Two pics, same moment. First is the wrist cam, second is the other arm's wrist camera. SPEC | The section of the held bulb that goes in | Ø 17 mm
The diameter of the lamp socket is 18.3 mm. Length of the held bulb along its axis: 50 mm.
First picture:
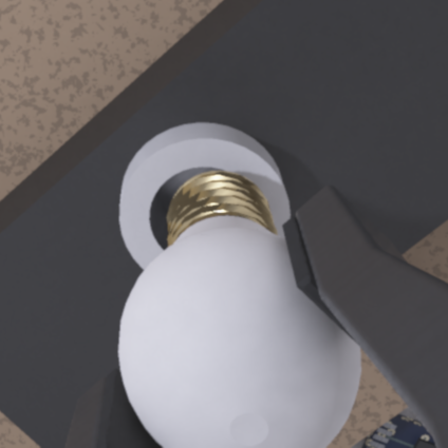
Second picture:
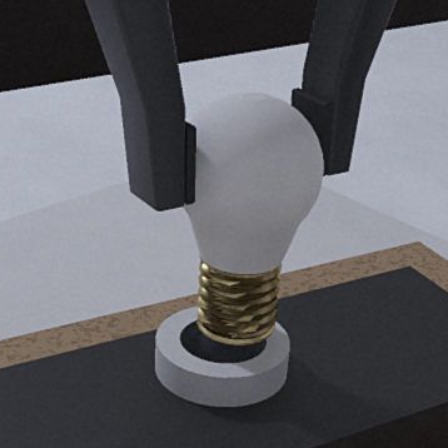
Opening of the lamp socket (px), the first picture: [204, 217]
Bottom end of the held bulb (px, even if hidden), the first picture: [218, 215]
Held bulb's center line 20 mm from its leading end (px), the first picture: [227, 280]
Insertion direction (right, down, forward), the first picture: [0.06, -0.26, 0.96]
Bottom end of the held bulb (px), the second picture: [235, 325]
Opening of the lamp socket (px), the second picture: [223, 339]
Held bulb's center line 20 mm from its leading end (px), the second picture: [242, 240]
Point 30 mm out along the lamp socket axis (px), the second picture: [232, 209]
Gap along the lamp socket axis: 2.8 mm
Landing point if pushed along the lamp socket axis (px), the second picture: [234, 336]
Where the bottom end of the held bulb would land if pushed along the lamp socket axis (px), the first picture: [217, 208]

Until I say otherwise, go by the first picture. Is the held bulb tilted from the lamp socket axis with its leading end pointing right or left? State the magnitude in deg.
0 degrees

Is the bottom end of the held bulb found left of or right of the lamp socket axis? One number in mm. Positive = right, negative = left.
+2.4

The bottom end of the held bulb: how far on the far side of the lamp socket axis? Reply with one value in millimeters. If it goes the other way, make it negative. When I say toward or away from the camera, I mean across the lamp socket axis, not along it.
-1.5

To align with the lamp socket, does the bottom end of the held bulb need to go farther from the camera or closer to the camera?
Farther

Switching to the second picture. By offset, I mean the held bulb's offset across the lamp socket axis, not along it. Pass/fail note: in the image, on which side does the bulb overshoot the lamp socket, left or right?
Right

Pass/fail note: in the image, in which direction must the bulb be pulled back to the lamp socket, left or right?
Left
